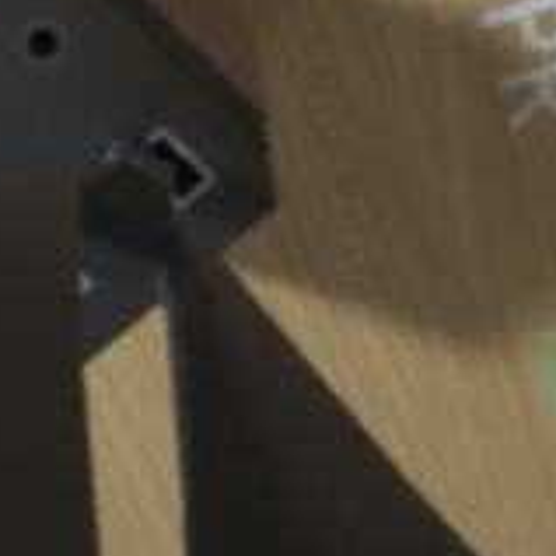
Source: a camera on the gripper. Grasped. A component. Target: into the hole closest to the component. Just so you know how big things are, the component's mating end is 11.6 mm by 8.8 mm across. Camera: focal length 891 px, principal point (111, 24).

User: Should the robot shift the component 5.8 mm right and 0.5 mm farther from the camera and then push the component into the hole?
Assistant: No. Swing the component's tail end 5° right and 4° farther from the camera, pivoting on its tip. Turn it 17° clockwise, as seen from its tail end. Then make that move, and push it straight in.
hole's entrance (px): (171, 168)
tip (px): (140, 166)
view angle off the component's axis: 22°
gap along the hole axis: 1.7 mm
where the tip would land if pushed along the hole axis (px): (140, 162)
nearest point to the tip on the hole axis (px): (171, 172)
